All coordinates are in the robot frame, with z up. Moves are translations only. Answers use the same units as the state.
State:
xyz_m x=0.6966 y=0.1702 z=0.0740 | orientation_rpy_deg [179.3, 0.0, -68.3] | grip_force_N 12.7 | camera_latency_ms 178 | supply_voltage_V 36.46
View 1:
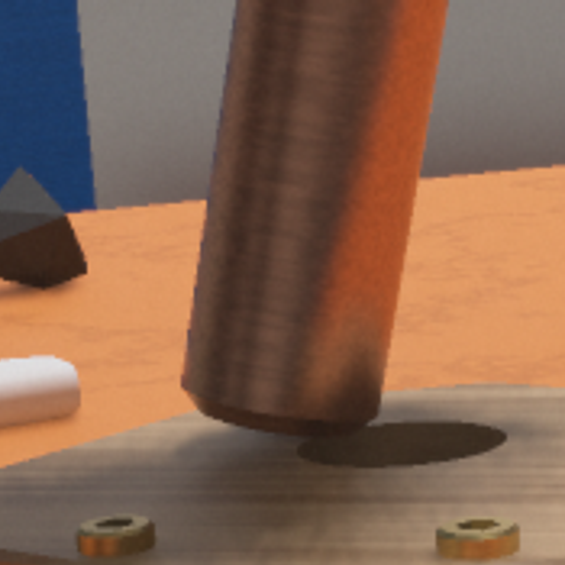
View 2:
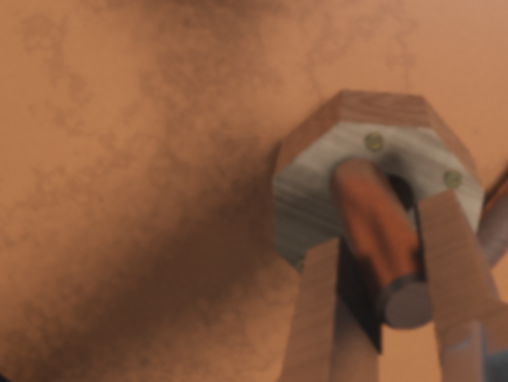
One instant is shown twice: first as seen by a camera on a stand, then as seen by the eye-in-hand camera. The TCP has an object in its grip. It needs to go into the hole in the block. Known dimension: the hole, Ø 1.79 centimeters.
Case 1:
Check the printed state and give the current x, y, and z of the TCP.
x=0.6966 y=0.1702 z=0.0740
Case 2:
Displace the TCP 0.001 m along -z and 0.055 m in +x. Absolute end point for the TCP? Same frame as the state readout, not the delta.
x=0.7516 y=0.1702 z=0.0730
